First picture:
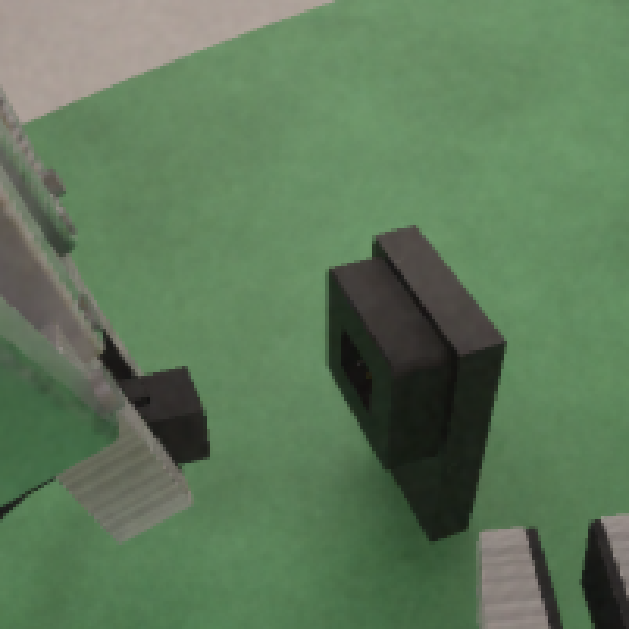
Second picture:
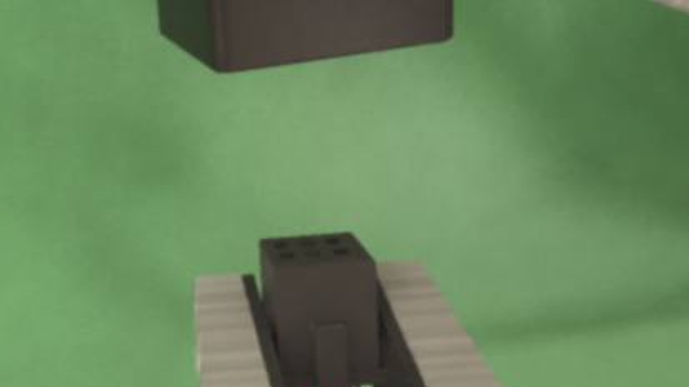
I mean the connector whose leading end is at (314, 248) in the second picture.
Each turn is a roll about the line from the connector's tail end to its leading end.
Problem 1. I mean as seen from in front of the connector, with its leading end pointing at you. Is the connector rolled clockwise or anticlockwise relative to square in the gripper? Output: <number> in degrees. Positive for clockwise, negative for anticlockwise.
0.0
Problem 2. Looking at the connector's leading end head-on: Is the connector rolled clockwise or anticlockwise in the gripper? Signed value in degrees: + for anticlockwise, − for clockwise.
0.0
